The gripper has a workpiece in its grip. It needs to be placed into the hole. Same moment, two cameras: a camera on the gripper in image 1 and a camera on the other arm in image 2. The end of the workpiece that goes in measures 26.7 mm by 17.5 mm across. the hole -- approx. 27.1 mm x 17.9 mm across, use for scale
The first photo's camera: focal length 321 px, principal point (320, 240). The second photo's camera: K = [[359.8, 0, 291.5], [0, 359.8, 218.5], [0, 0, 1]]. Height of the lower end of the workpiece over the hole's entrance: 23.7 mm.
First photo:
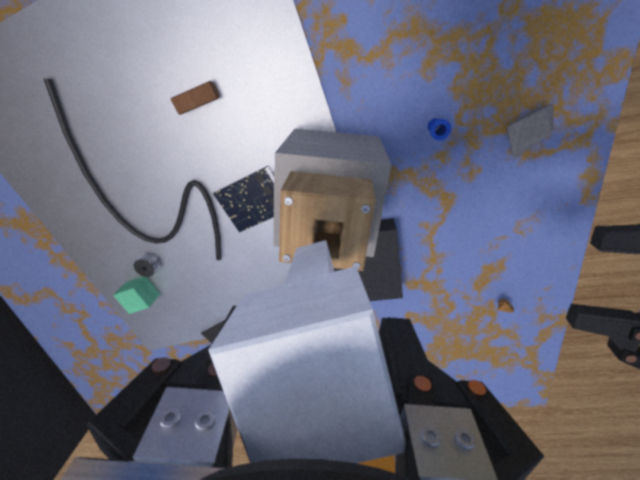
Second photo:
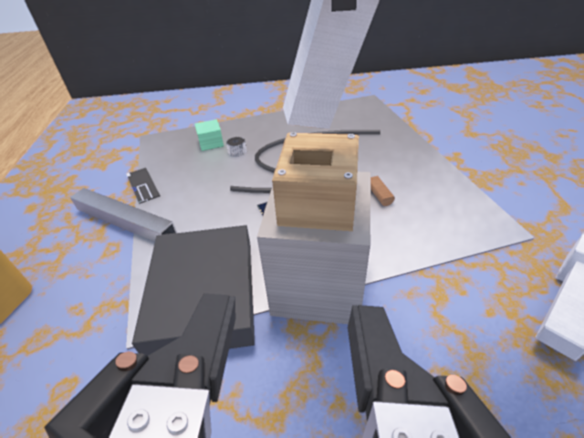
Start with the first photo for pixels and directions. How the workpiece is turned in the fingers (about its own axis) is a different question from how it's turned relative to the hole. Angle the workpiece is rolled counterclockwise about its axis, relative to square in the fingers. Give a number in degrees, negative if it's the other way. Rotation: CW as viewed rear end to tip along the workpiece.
19

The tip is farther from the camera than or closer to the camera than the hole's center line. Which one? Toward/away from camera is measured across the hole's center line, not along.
Farther

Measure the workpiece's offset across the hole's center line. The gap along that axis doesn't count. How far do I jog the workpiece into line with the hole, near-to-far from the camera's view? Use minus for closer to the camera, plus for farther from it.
-4.0 mm

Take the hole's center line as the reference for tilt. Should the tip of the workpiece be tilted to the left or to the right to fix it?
The tip should be tilted to the right.

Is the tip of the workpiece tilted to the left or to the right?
The tip is tilted to the left.

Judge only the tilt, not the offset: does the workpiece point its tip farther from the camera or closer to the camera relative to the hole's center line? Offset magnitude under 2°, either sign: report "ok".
Farther

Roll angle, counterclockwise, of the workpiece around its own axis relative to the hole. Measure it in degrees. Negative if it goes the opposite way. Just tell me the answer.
20

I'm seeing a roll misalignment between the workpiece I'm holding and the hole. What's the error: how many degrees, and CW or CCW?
20° CCW

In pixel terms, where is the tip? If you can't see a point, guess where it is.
(317, 265)

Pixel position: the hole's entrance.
(327, 240)

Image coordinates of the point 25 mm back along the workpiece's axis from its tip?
(316, 278)

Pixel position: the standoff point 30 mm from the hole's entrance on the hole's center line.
(324, 266)

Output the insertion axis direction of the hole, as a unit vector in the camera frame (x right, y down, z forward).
[0.08, -0.48, 0.87]

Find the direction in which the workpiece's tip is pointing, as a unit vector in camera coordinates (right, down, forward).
[0.00, -0.20, 0.98]

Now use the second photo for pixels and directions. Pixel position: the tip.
(305, 119)

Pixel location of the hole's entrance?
(311, 156)

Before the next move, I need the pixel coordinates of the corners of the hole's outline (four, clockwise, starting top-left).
(293, 148), (333, 149), (330, 164), (288, 163)

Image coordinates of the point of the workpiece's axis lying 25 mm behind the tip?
(317, 82)

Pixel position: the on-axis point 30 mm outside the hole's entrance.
(310, 113)

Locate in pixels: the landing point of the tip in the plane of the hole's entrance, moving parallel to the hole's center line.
(306, 152)

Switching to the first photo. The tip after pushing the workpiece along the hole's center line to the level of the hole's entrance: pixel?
(320, 245)
